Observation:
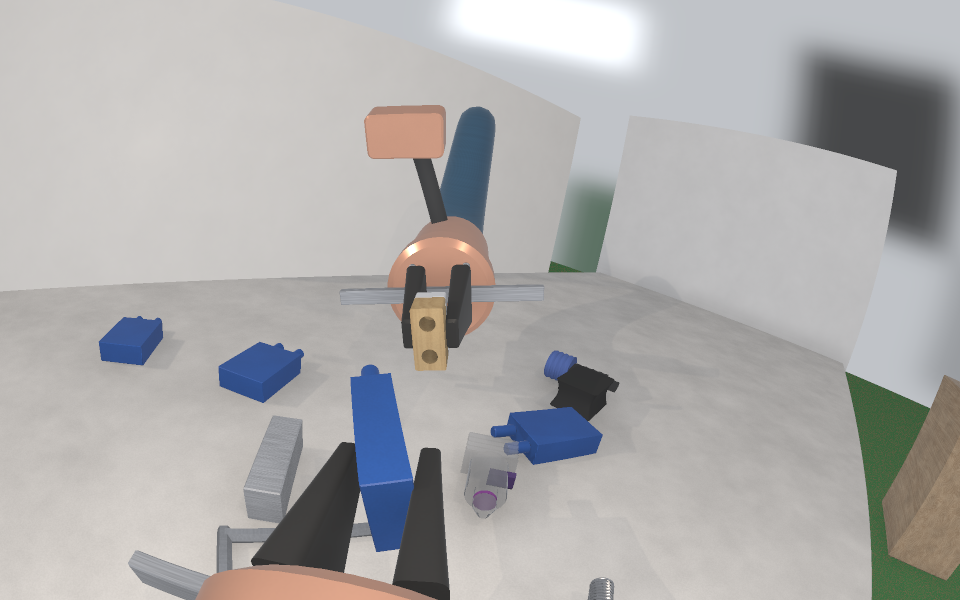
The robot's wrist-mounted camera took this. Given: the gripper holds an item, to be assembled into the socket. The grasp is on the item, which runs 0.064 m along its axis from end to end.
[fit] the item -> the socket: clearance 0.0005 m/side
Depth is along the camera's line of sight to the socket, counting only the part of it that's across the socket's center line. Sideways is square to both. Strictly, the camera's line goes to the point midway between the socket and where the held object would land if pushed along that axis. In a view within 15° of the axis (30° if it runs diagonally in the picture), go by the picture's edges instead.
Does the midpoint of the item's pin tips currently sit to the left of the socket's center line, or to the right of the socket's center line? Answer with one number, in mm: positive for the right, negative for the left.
-17.1

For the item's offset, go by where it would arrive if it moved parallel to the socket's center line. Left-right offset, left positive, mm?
17.1 mm

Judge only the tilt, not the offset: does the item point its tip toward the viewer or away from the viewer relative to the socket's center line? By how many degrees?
Toward, 1°

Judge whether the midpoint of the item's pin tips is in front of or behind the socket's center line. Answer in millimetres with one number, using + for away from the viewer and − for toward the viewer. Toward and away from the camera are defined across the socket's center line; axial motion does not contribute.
6.9

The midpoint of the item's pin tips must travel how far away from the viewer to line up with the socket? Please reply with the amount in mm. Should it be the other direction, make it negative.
-6.9

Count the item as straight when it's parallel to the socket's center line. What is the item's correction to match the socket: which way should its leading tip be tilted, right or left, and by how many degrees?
Right, 17 degrees

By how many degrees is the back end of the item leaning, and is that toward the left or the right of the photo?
17°, toward the right.

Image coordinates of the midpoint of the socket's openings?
(428, 340)

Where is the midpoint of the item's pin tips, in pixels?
(372, 388)

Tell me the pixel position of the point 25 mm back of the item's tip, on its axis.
(377, 431)

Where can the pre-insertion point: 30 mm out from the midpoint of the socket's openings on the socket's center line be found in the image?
(421, 371)

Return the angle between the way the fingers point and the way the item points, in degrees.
17°

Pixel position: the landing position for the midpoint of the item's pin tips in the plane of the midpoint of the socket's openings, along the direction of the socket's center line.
(391, 341)

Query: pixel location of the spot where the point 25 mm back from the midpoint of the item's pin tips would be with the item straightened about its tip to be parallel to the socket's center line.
(357, 426)

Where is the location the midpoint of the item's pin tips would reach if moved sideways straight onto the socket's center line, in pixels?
(416, 389)

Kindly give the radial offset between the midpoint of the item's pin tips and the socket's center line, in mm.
18.4 mm
